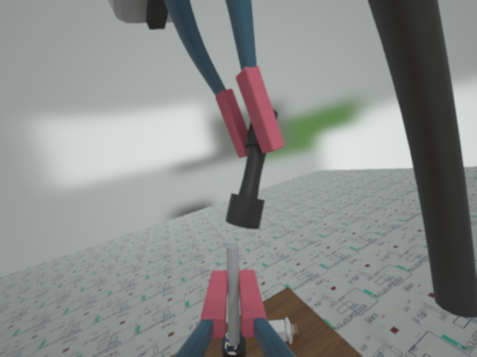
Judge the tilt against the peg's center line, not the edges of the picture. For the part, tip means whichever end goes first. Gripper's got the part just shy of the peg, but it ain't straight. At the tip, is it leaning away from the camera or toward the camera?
Toward
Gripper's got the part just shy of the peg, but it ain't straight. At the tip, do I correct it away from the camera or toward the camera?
Away
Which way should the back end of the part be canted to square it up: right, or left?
It should be canted left.
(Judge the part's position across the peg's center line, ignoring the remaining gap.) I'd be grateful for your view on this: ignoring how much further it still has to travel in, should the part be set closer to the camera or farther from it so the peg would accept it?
closer
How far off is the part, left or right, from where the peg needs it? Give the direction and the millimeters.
4.8 mm right
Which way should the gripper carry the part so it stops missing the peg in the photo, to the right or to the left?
It should carry it to the left.
